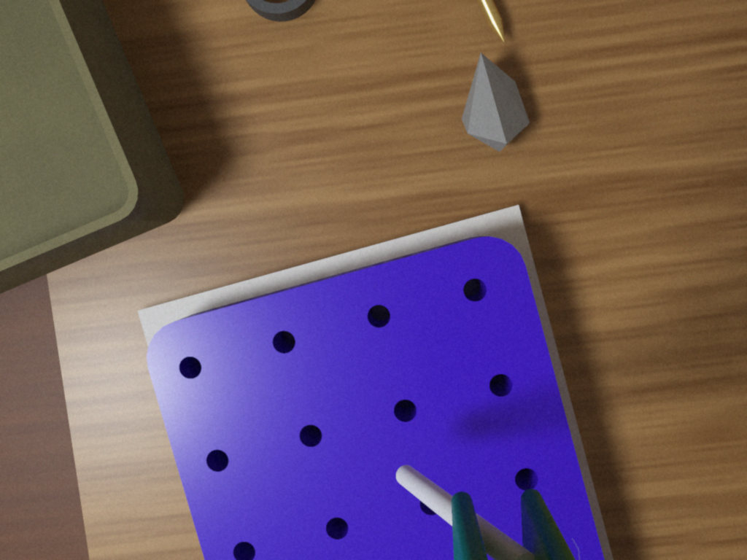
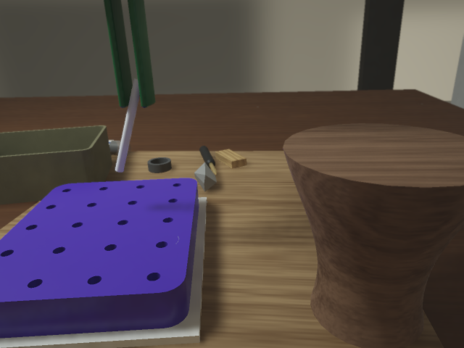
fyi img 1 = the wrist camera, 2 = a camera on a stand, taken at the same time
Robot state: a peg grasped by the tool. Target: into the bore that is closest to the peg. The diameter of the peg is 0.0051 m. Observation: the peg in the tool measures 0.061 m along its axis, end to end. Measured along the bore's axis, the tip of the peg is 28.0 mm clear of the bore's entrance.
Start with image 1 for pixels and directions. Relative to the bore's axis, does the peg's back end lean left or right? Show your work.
Tip at [405, 475]
50 mm back along its center line: [497, 545]
If it were straight, that would be at [407, 558]
The difference has a component of 91.5 px right
At about 5.32 px/mm, that's 91.5 / 5.32 = 17.2 mm
Its back end leans asin(17.2 / 50) = 20° that way, so its tip points left
Answer: right

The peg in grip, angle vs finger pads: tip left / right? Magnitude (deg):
left, 20°

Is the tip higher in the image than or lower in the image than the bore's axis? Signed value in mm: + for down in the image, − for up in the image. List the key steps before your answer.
Tip at [405, 475], bore at [405, 410]
Gap along the axis ≈ 28.0 mm
Pushed straight in, it lands at [405, 444]
Its miss has a component of 33.8 px down in the image
Scale that way ≈ 3.44 px/mm
Offset = 33.8 / 3.44 = 9.8 mm
Answer: +9.8

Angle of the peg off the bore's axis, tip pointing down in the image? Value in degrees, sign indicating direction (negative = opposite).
+2
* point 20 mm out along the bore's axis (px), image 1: [405, 428]
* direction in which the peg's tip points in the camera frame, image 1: [-0.31, -0.03, 0.95]
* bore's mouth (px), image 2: [132, 202]
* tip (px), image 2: [119, 170]
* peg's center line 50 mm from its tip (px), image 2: [134, 96]
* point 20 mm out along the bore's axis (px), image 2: [128, 176]
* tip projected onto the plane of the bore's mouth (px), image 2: [125, 209]

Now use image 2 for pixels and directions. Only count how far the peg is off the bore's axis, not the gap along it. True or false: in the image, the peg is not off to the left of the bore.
False

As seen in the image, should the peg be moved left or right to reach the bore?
Right

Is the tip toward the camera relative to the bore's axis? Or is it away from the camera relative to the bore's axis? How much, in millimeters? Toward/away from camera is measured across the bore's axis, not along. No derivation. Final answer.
toward, 8.3 mm
